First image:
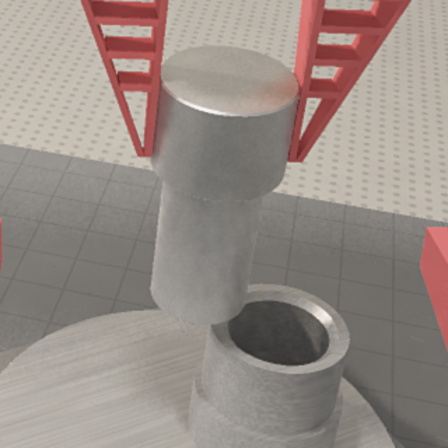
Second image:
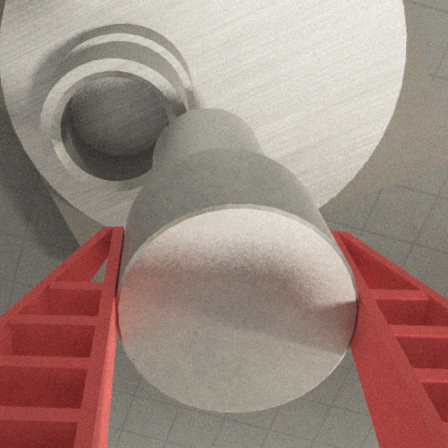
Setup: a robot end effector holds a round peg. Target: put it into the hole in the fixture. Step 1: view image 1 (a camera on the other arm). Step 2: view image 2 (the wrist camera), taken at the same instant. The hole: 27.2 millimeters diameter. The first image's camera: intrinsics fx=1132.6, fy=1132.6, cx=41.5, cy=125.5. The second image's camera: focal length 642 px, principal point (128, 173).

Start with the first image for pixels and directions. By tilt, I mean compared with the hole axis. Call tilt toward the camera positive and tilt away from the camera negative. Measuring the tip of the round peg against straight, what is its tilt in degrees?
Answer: -2°
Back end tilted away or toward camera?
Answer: toward
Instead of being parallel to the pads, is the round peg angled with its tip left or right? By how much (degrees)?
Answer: 0°
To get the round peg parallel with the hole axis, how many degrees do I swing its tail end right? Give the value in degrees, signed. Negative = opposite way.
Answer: 0
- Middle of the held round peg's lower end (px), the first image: (197, 296)
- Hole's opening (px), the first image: (279, 326)
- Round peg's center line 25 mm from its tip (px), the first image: (208, 221)
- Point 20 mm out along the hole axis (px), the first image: (290, 266)
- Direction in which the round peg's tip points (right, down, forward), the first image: [-0.04, 0.85, 0.53]
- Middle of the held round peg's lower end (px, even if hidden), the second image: (206, 158)
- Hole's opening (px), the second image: (114, 133)
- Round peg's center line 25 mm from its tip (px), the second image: (213, 199)
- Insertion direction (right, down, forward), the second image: [0.06, -0.38, 0.92]
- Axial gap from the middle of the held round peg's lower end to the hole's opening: 6.2 mm
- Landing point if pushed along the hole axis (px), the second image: (205, 149)
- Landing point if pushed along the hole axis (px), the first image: (194, 314)
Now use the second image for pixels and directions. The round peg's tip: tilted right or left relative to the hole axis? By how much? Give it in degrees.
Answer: 0°
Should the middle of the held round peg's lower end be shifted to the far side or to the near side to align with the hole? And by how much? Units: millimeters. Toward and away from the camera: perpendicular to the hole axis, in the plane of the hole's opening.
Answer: Near side, 3.4 mm
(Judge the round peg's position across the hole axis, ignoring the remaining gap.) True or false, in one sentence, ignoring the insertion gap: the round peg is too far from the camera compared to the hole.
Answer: True, it is too far from the camera.
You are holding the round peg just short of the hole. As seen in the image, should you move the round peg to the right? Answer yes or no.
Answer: No
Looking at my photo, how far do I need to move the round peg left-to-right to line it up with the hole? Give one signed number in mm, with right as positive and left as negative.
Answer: -22.4 mm
